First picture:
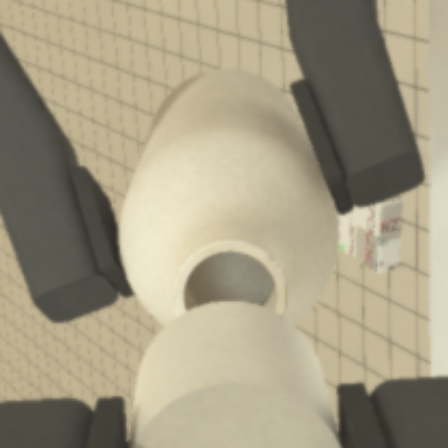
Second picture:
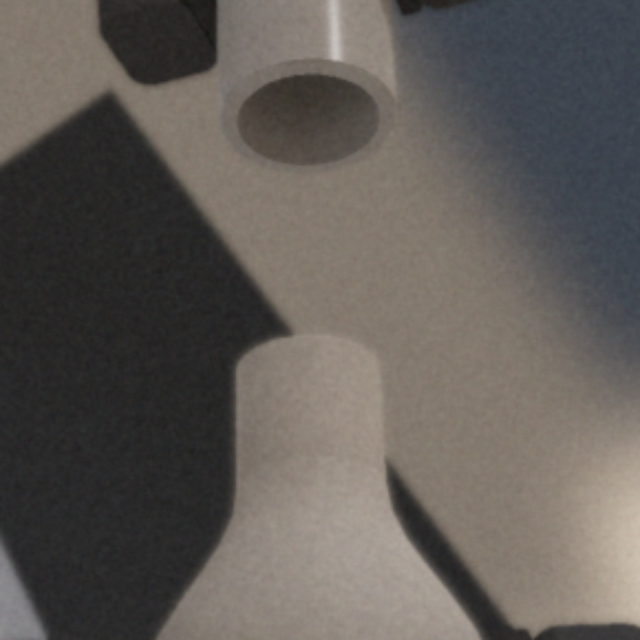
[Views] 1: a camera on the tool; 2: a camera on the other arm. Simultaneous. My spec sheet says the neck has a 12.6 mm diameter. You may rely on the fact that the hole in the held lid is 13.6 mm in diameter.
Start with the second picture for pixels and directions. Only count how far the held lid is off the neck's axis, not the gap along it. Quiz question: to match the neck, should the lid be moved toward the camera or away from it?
Toward it

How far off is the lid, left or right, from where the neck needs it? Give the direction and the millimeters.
0.8 mm right

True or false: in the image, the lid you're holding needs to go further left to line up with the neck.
True

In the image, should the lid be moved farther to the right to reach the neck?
No
